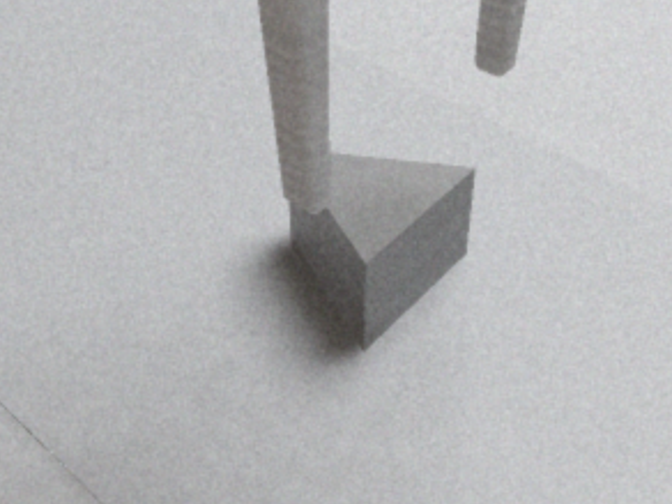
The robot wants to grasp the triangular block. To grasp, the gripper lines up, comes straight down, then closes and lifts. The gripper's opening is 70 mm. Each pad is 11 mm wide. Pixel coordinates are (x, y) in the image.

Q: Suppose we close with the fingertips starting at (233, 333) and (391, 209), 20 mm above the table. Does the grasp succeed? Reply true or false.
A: false
